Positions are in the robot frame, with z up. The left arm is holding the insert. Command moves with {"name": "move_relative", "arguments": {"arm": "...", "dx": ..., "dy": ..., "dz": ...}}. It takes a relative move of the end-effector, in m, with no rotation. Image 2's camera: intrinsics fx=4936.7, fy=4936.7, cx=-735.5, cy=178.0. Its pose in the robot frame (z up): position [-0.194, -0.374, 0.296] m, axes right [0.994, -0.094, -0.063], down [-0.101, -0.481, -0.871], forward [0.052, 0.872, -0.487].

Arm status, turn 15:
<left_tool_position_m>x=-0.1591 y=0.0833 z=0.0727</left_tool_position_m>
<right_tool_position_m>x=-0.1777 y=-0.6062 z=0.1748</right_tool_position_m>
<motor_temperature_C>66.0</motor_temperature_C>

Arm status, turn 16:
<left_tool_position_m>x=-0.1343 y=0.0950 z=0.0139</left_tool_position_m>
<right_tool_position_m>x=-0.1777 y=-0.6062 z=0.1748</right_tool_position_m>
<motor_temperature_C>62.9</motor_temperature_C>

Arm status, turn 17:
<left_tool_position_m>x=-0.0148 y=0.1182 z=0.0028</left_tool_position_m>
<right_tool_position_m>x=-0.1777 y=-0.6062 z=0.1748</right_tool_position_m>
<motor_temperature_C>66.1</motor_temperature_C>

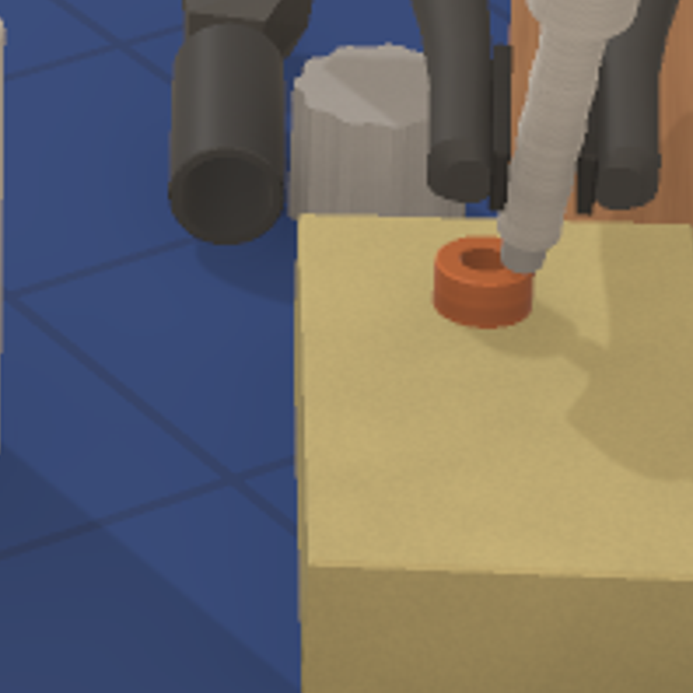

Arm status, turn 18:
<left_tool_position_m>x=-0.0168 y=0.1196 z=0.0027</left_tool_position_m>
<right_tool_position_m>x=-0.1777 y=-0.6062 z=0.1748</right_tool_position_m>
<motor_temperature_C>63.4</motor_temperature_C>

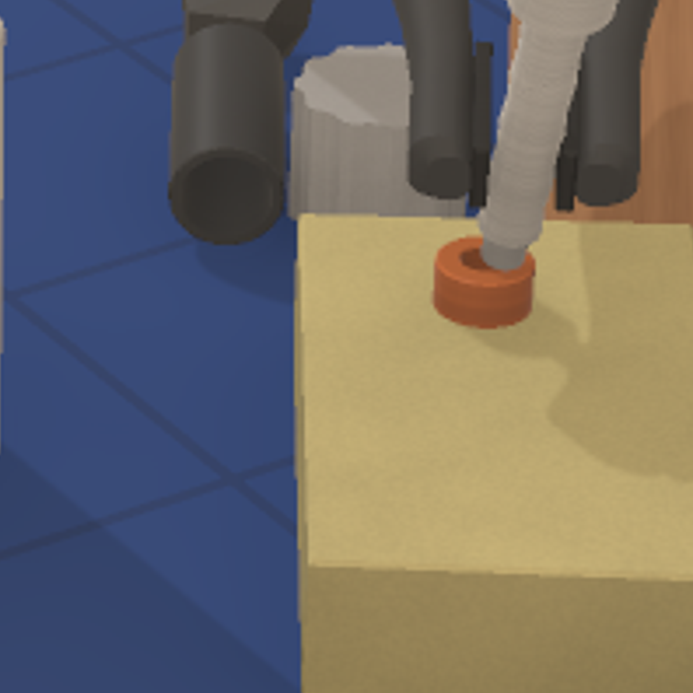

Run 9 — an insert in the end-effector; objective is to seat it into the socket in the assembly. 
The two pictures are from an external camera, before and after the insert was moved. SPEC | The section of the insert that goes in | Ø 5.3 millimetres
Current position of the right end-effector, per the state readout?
x=-0.1777 y=-0.6062 z=0.1748
